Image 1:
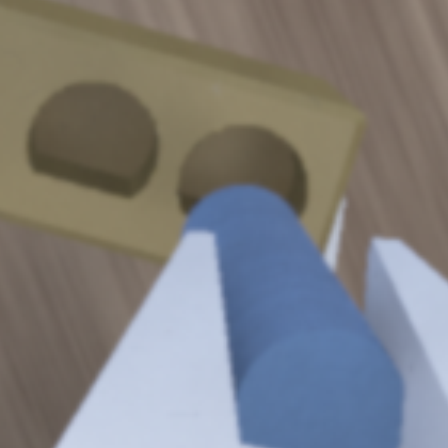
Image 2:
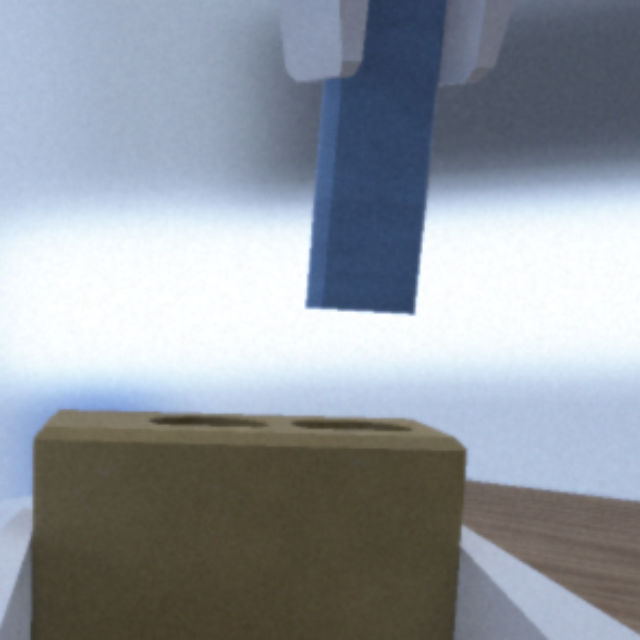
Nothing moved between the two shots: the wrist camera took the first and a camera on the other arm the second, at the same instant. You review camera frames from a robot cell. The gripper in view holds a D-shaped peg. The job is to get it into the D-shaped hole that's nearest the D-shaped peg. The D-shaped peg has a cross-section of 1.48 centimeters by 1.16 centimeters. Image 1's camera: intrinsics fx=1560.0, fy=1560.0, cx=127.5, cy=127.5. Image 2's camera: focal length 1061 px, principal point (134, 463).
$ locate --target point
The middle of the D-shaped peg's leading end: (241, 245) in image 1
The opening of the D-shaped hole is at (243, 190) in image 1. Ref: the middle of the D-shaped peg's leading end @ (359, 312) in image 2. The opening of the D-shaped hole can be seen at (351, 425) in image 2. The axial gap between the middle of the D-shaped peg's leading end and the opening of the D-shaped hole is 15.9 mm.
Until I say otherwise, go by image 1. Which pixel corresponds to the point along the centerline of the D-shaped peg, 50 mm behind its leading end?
(309, 387)
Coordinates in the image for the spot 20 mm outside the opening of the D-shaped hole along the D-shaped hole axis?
(258, 224)
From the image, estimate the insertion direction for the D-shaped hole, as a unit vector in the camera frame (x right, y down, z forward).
[-0.02, -0.16, 0.99]
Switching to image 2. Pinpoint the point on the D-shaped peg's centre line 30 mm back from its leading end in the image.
(380, 81)
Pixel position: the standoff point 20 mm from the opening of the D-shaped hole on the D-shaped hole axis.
(359, 281)
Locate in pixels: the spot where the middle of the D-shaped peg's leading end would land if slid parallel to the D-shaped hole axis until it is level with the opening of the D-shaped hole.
(352, 428)
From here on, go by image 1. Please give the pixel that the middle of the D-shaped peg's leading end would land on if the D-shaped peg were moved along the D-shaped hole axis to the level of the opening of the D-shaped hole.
(230, 217)
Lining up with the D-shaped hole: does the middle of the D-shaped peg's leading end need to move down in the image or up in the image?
Up
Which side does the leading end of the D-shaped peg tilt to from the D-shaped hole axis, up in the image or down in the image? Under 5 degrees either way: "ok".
ok
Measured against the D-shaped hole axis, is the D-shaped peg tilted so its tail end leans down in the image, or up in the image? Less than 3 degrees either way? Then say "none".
none
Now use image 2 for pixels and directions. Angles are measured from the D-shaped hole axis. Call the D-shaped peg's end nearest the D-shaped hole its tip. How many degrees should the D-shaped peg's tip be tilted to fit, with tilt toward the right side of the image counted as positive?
2°
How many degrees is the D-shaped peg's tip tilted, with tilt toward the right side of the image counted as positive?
-2°
